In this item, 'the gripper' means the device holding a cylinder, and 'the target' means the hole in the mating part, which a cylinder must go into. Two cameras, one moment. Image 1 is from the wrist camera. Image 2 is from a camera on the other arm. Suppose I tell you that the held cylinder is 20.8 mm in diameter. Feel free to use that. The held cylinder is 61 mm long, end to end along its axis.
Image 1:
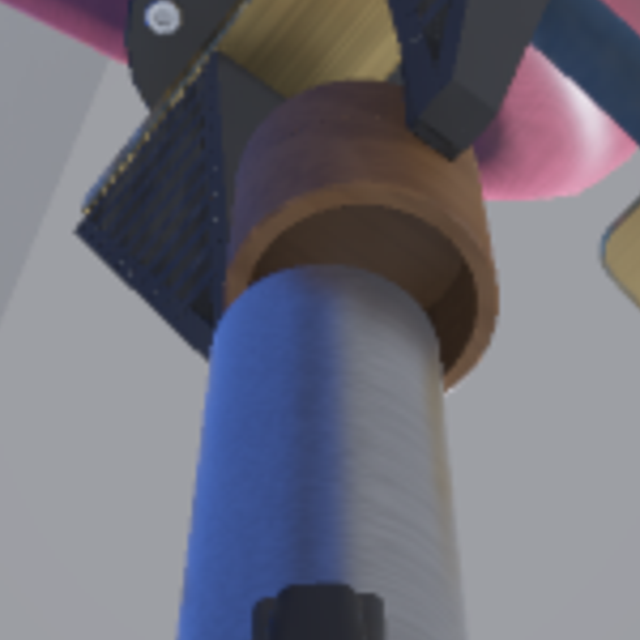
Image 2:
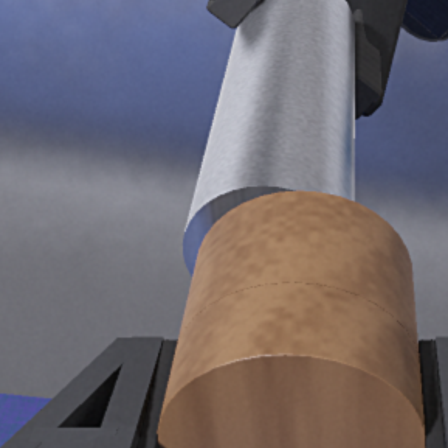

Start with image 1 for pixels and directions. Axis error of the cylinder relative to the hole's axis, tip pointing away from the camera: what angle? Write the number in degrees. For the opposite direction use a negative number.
0

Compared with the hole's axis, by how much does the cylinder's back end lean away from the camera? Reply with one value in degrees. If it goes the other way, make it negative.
0

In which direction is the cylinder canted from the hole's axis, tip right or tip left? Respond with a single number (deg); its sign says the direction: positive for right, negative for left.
0

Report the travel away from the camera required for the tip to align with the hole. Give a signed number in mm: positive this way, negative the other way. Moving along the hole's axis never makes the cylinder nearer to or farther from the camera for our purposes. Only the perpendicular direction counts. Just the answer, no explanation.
-3.3

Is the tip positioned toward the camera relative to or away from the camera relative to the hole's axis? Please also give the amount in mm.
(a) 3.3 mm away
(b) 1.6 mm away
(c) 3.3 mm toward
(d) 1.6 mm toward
a
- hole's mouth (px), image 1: (361, 308)
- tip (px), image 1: (325, 364)
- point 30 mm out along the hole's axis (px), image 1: (367, 506)
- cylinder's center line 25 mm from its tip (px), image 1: (323, 536)
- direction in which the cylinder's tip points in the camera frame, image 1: [0.00, -0.52, 0.85]
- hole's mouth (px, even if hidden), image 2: (304, 275)
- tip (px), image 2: (268, 255)
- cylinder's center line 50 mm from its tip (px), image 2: (293, 60)
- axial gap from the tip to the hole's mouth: 4.3 mm
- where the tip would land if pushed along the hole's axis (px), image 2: (265, 279)
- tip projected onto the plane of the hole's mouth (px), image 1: (325, 340)

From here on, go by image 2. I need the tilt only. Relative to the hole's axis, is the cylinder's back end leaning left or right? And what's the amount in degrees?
0°
